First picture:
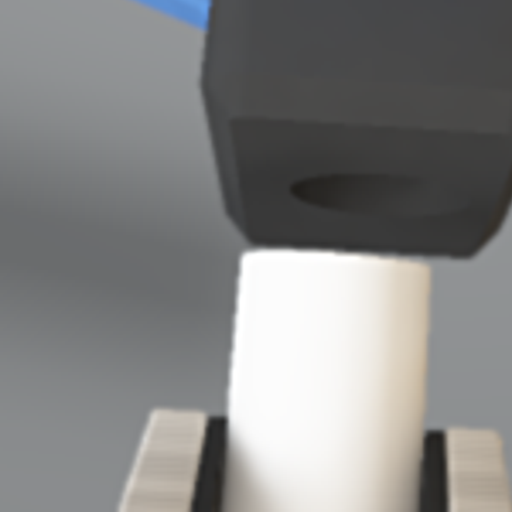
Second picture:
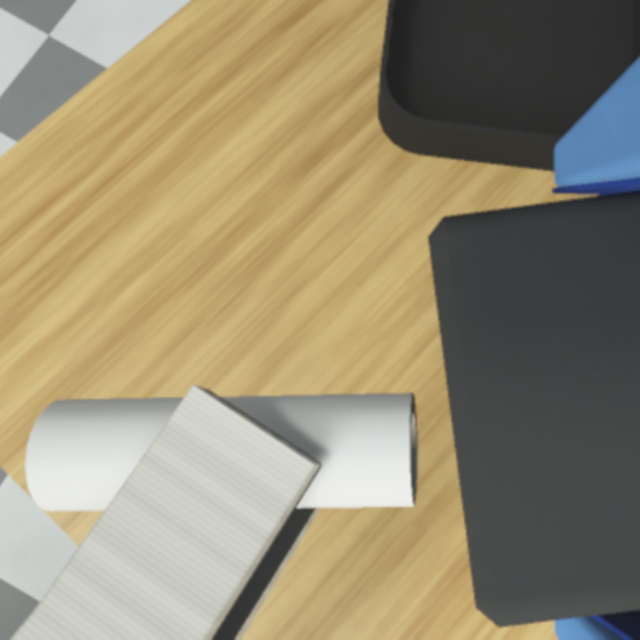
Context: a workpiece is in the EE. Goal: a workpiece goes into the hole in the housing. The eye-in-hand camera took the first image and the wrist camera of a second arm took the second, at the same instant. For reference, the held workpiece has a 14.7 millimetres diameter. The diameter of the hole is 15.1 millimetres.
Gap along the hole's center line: 0.0056 m
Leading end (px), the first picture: (336, 261)
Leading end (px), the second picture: (413, 448)
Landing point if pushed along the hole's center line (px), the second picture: (455, 442)
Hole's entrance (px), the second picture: (453, 423)
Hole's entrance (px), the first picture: (381, 196)
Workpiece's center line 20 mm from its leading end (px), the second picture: (266, 450)

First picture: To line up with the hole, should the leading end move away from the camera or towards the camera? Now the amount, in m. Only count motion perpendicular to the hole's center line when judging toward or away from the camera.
0.0027 m away

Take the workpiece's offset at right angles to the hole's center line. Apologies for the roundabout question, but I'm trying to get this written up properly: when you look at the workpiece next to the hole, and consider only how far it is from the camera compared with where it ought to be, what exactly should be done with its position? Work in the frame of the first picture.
Move it farther from the camera
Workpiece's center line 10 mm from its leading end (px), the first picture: (327, 407)
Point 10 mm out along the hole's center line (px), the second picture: (382, 433)
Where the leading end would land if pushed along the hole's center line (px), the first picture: (342, 186)

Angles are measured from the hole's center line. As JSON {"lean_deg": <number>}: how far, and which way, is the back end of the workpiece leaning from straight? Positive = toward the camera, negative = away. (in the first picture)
{"lean_deg": -6}

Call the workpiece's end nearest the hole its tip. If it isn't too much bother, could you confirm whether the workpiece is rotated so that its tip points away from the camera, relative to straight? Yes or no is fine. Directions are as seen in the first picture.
No
